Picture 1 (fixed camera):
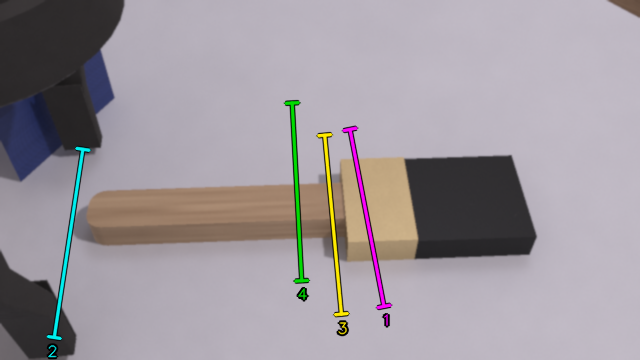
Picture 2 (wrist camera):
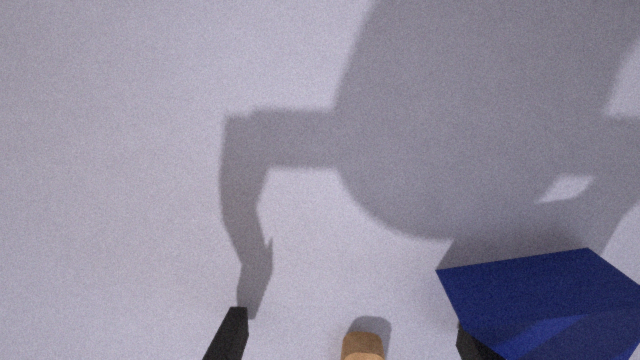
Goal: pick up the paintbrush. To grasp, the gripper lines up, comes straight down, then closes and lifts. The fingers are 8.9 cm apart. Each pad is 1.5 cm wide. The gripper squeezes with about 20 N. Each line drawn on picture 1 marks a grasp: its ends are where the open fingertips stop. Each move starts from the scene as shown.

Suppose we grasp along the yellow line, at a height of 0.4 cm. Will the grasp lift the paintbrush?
Yes.

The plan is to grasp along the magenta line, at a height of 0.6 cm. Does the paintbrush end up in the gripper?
Yes
